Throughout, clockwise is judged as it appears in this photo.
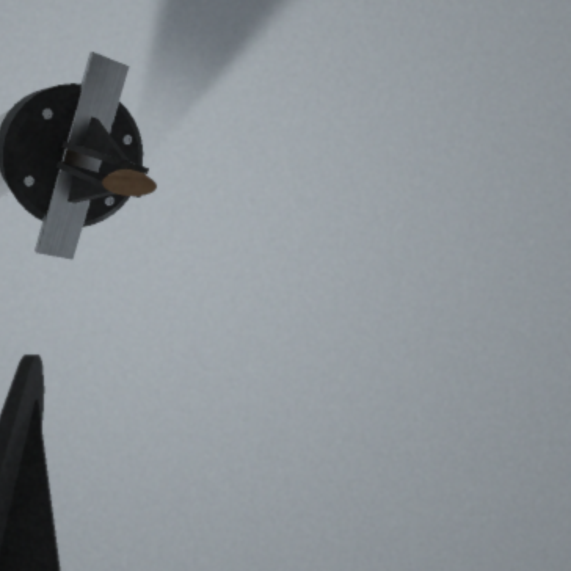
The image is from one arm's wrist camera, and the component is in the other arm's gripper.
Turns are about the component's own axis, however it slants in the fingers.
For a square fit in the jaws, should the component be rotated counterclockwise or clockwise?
clockwise
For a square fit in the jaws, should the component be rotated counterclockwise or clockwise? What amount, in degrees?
11.8 degrees clockwise
